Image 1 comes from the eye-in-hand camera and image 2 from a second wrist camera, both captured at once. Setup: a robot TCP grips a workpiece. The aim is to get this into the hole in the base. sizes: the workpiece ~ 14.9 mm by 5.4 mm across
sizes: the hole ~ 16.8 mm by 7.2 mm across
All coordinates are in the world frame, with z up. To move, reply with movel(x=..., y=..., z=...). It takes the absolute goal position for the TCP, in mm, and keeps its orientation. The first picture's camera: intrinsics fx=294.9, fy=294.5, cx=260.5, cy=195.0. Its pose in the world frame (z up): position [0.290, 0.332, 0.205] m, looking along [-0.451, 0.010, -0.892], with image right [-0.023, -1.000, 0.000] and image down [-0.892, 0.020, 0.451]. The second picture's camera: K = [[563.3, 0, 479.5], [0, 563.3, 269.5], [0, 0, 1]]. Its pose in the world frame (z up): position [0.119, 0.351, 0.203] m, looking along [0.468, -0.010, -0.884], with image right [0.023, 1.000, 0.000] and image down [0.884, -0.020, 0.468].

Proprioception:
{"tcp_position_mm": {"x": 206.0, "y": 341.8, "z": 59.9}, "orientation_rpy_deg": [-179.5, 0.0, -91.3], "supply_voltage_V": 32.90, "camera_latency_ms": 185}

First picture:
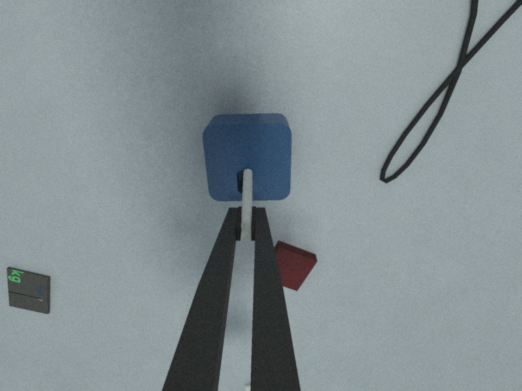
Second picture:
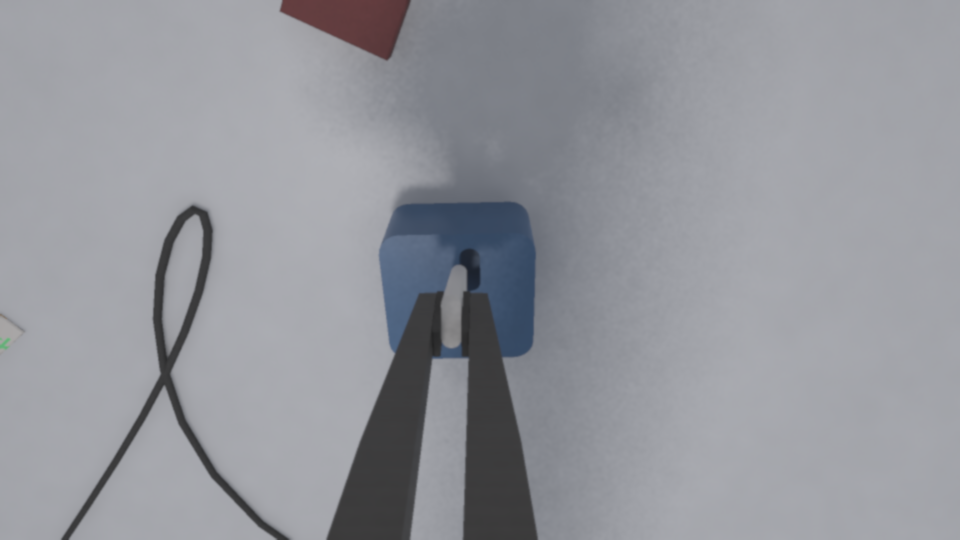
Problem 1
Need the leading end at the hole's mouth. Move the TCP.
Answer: movel(x=201.7, y=345.7, z=56.4)
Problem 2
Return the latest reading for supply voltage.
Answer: 32.90 V
